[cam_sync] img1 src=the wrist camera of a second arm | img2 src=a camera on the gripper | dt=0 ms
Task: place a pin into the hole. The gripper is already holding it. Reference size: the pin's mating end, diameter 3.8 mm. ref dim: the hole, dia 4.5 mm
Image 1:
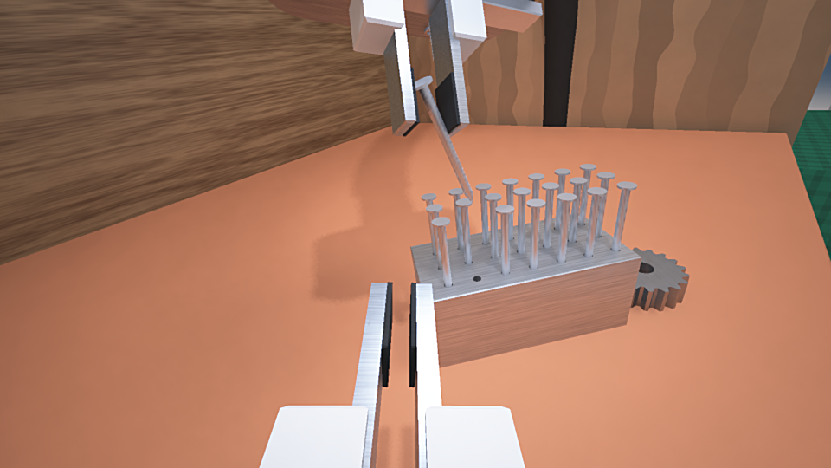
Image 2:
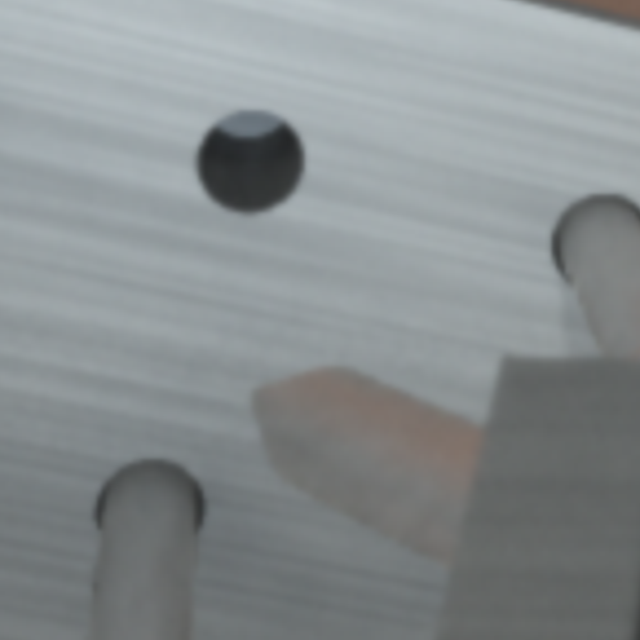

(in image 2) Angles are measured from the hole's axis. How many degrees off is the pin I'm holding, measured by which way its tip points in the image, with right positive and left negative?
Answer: -20°

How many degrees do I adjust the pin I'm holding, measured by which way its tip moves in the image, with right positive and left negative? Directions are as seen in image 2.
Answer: 20°

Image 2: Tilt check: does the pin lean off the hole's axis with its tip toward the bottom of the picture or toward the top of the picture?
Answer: down

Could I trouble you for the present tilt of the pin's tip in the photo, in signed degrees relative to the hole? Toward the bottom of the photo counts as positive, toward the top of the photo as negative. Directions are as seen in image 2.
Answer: +2°
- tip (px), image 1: (472, 202)
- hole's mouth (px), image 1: (477, 278)
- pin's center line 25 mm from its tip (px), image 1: (452, 156)
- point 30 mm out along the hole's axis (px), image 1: (473, 228)
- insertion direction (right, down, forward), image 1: [0.13, 0.87, 0.47]
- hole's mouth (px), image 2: (250, 161)
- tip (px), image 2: (258, 396)
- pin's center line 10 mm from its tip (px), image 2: (381, 455)
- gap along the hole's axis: 43.7 mm
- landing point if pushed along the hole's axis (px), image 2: (251, 155)
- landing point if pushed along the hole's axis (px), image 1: (477, 279)
